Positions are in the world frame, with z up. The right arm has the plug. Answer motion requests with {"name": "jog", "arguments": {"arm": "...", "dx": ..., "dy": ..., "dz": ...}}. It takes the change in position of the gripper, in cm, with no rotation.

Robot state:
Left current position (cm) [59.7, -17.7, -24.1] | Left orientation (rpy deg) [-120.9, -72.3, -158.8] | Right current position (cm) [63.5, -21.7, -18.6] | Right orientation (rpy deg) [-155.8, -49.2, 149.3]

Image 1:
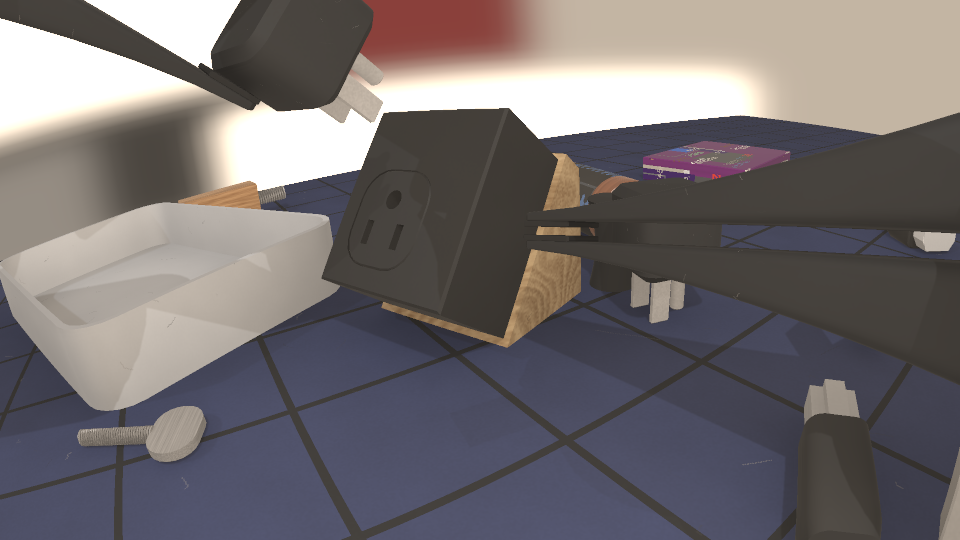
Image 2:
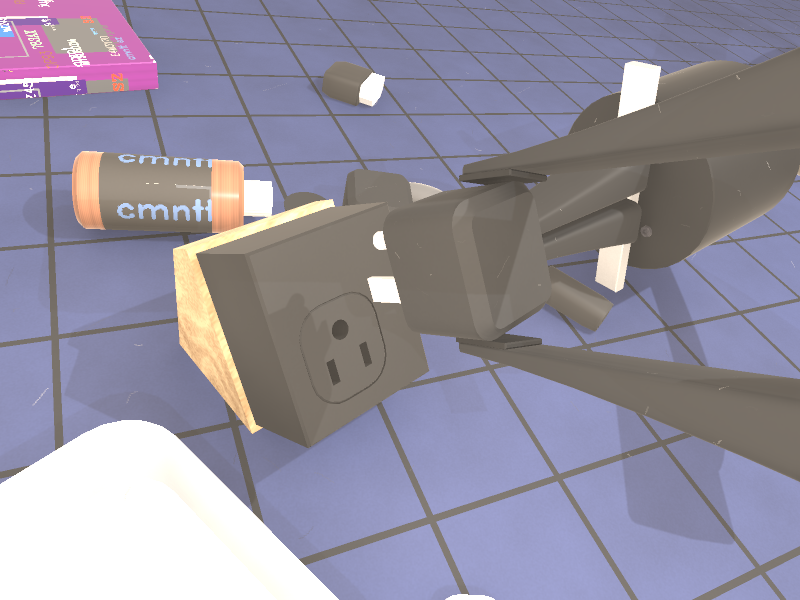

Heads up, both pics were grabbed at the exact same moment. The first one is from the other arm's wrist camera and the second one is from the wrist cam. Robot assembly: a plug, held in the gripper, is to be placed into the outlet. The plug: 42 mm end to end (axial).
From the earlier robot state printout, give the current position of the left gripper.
[59.7, -17.7, -24.1]

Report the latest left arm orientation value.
[-120.9, -72.3, -158.8]
